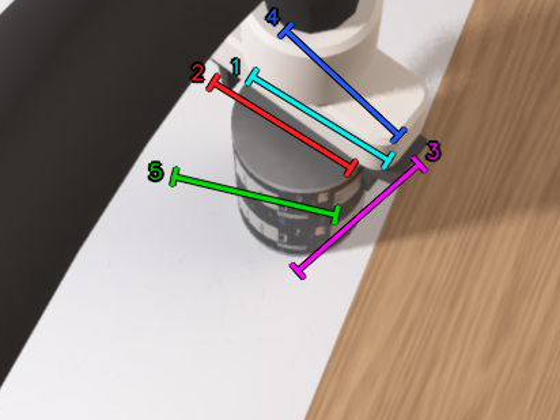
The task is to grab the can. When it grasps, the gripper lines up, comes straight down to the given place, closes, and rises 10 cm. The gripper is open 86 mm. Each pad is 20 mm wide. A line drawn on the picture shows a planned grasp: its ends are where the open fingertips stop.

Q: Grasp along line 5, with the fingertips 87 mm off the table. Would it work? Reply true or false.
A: false
